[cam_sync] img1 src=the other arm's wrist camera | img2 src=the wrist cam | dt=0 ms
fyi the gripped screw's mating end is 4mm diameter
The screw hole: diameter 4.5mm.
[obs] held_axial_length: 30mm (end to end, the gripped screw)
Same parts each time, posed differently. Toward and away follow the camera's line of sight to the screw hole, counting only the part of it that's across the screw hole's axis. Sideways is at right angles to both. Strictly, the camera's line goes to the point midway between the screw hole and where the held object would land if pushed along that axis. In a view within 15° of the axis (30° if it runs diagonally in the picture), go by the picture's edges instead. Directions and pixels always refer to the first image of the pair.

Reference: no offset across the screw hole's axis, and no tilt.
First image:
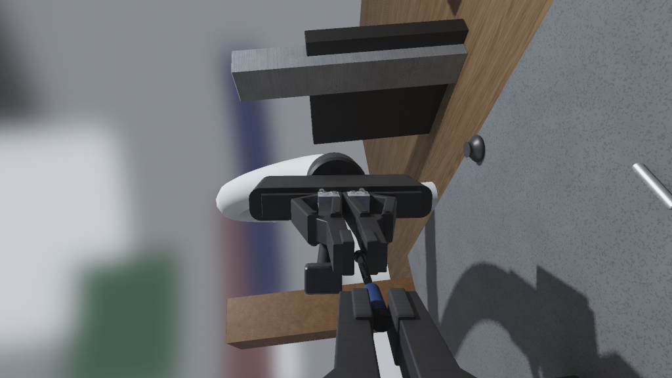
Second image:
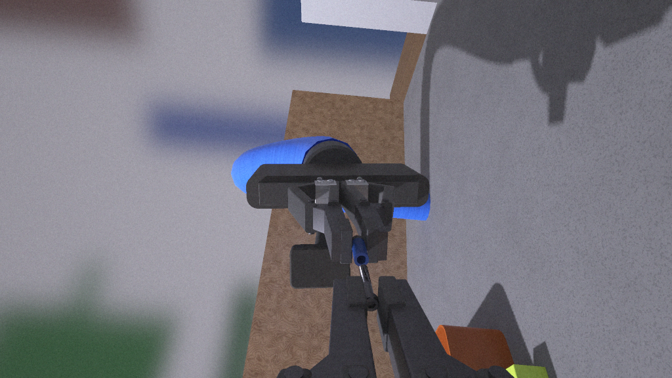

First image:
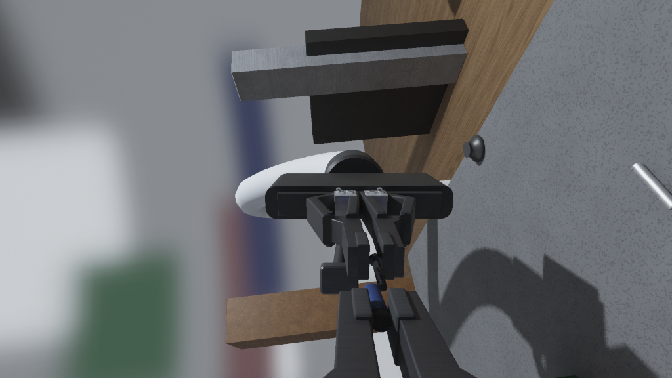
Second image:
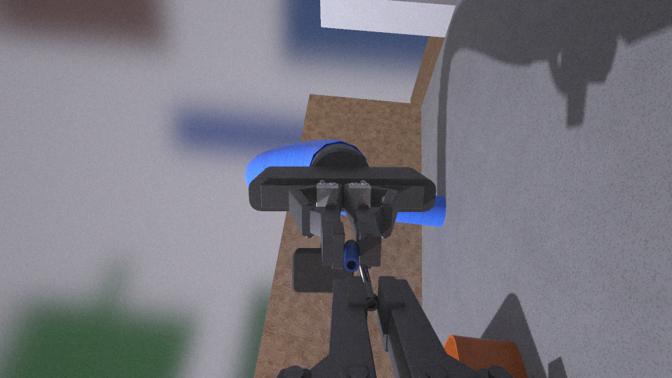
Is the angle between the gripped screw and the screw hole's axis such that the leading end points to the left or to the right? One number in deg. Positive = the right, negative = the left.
-3

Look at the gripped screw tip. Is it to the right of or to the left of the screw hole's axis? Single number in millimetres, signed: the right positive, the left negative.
5.2

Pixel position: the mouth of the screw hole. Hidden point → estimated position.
(371, 290)

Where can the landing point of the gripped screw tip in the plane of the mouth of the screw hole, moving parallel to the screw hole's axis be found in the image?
(383, 289)

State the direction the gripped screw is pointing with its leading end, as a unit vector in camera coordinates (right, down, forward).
[-0.01, 0.23, -0.97]

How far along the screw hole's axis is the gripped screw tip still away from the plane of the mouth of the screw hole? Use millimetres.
2.0 mm

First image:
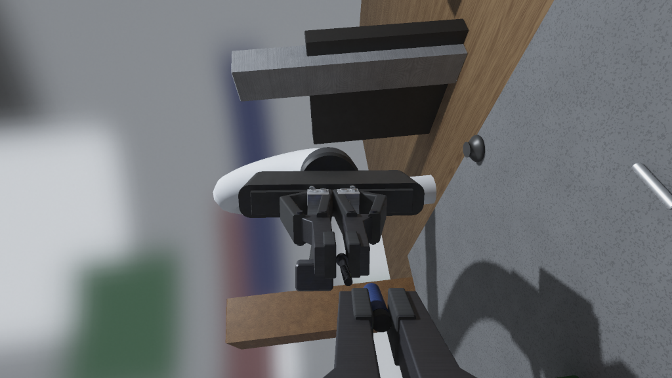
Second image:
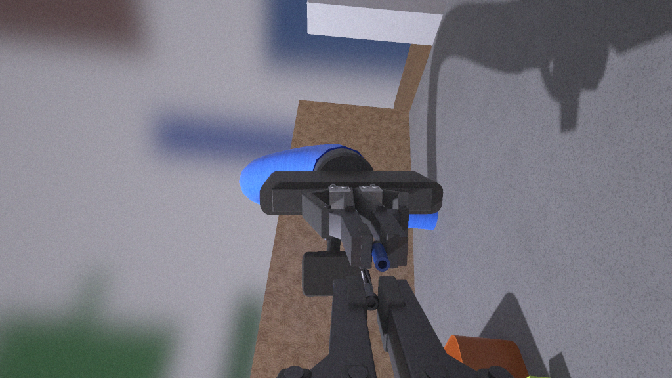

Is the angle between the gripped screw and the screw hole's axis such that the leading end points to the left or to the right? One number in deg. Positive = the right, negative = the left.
2

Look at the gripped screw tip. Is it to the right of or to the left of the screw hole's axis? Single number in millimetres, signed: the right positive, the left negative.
-8.4

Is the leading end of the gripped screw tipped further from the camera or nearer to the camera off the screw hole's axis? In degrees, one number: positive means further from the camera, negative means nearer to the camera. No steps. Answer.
-3

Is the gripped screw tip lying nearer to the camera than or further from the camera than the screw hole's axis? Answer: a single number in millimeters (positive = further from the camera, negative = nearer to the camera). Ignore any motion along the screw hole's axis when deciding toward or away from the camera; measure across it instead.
-3.3

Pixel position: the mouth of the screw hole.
(371, 290)

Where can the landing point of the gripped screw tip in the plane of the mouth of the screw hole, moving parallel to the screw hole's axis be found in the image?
(349, 289)

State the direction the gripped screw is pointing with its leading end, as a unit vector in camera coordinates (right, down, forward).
[0.07, 0.16, -0.98]

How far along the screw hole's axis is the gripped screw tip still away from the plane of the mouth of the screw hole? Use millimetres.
6.5 mm

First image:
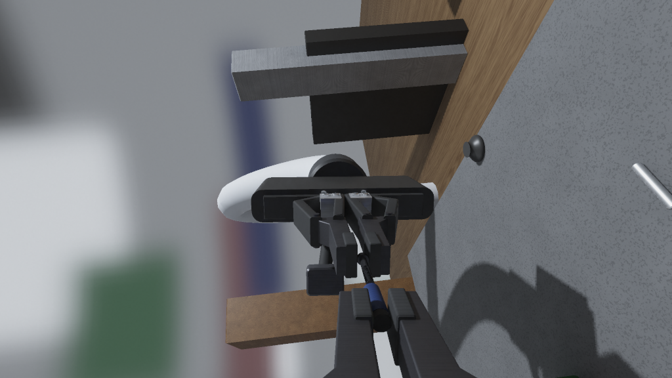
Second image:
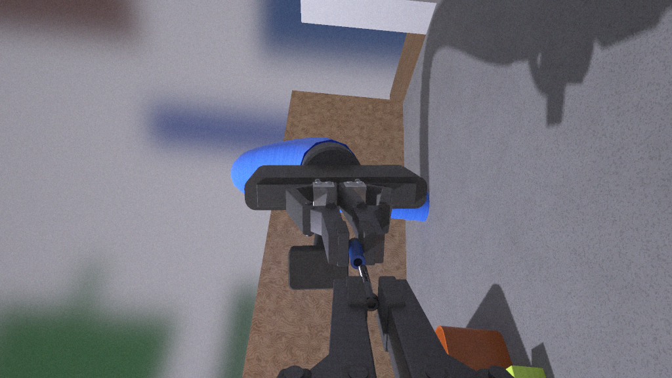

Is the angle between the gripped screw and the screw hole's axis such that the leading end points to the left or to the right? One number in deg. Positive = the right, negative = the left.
-1

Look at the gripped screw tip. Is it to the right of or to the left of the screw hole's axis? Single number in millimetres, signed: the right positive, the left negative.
0.7

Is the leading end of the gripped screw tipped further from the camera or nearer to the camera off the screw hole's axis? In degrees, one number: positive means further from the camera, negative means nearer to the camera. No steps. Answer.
0

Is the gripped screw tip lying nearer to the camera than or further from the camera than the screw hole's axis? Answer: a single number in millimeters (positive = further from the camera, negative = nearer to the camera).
1.8

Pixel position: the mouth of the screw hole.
(371, 290)

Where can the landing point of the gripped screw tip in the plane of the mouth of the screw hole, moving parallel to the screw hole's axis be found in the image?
(373, 294)

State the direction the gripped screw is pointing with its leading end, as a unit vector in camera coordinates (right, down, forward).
[0.04, 0.21, -0.98]

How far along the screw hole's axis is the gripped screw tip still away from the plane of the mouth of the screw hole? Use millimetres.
9.2 mm
